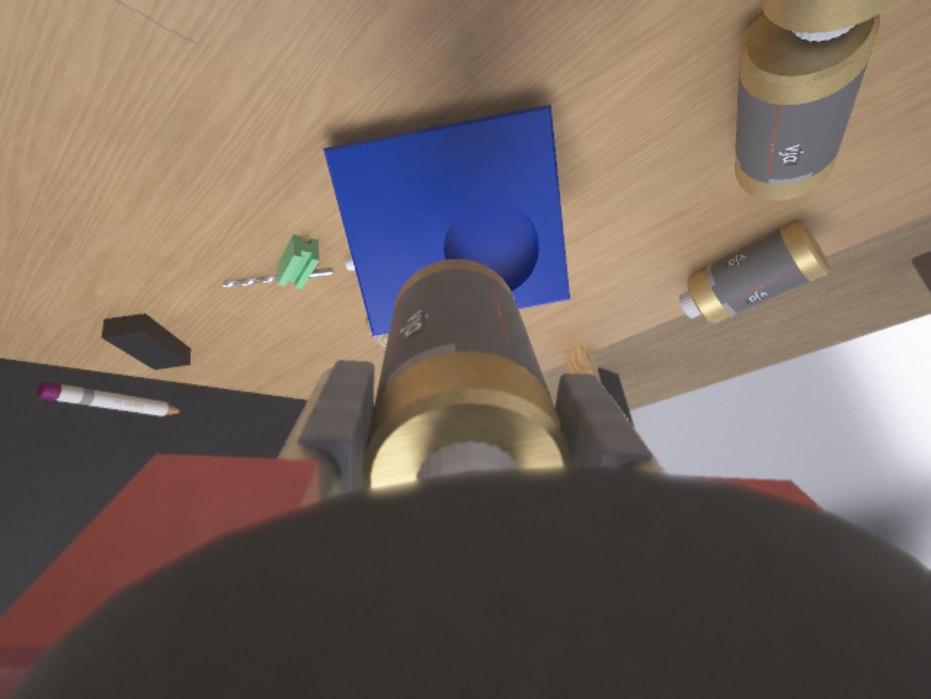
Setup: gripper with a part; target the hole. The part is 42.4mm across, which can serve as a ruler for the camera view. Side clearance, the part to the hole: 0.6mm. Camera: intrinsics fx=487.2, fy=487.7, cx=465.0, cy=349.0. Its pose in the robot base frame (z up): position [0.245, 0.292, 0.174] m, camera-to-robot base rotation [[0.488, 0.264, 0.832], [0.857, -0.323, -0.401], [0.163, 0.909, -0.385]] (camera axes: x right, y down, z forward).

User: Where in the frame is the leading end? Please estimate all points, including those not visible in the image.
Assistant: (455, 316)
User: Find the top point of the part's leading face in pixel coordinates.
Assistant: (455, 263)
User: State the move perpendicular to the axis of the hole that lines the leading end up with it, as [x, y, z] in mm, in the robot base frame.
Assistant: [3.2, 21.3, -6.2]
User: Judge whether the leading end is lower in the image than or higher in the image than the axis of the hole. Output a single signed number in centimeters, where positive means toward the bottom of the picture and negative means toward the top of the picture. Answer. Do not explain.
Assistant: +1.21
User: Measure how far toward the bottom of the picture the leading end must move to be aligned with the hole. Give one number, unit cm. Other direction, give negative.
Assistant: -1.21
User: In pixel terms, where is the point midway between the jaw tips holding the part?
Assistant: (464, 418)
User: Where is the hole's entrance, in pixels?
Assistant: (491, 250)
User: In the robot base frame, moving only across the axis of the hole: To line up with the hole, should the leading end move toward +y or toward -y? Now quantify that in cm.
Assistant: 2.13 cm +y
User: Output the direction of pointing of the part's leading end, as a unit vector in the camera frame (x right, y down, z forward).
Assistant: [-0.05, -0.47, 0.88]
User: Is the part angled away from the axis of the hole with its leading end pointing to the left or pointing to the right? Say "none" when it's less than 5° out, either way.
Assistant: none
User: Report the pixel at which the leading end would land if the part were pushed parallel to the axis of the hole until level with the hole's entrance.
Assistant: (450, 276)
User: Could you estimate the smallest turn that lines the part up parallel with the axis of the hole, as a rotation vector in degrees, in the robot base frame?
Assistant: [-4, -5, -1]
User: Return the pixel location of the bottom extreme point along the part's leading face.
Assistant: (455, 364)
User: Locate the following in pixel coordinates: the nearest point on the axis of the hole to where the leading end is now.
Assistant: (510, 281)
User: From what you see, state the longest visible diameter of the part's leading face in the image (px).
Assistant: 111
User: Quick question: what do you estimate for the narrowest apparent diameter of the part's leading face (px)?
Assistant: 101
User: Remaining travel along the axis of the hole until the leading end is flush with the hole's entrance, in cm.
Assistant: Can't tell exactly when looking along the axis: probably 5.40 to 7.80 cm. A side view would settle it.
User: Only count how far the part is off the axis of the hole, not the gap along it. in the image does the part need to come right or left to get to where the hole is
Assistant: right
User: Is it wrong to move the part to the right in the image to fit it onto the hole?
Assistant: No
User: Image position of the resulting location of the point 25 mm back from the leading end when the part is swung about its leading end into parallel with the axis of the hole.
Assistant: (458, 342)
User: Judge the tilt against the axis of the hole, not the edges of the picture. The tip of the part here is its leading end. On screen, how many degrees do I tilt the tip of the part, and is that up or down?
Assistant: 6.6°, down
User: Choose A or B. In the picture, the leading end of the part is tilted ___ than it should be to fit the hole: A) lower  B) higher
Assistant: B
